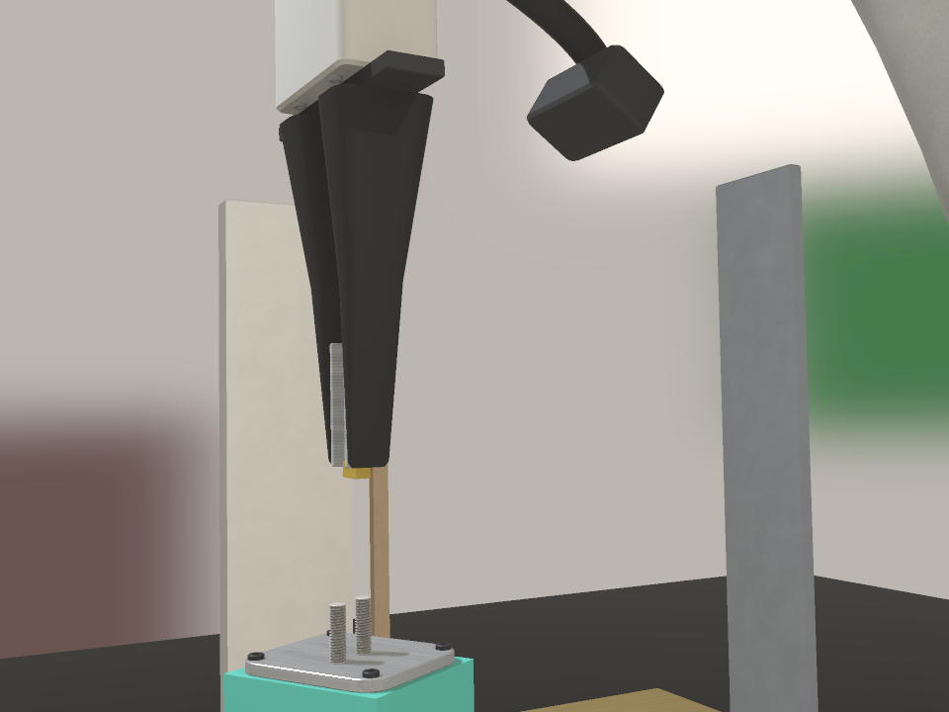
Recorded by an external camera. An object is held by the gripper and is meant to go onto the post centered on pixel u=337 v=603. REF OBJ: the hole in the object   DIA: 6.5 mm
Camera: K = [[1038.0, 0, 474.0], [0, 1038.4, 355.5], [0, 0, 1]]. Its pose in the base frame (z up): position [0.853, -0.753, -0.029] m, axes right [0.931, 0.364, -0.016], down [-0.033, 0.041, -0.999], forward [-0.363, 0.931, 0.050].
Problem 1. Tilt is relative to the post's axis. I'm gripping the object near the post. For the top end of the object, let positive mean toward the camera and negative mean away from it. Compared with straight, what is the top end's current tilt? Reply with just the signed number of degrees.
8
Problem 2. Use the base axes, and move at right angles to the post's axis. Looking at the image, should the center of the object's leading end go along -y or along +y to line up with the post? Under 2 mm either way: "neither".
-y
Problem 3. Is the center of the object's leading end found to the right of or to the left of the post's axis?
right
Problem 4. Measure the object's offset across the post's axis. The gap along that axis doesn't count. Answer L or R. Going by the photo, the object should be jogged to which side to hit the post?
L
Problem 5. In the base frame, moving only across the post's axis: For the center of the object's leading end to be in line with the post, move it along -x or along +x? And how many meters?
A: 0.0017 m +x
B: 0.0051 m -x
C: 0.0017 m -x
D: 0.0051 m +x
B
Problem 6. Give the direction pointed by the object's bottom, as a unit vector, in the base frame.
[-0.11, 0.10, -0.99]
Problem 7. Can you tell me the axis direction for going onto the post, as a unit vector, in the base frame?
[0.00, 0.00, -1.00]
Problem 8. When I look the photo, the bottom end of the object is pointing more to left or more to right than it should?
left
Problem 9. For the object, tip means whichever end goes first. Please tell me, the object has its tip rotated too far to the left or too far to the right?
Too far to the left.
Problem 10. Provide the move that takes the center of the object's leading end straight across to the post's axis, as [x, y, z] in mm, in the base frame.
[-5.1, -5.7, 0.0]
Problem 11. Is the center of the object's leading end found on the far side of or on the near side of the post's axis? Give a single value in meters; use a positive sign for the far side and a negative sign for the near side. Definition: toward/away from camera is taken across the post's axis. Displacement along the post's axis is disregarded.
+0.0026
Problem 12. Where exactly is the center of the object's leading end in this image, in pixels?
(357, 476)
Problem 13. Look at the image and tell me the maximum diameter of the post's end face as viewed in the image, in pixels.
17
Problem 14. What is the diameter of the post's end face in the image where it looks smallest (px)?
3
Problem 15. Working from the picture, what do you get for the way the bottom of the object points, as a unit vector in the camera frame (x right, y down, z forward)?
[-0.05, 1.00, 0.08]
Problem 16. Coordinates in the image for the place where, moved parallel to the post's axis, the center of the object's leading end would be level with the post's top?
(358, 601)
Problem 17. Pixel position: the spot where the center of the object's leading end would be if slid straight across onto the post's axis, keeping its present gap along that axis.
(336, 477)
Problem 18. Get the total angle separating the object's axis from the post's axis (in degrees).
8
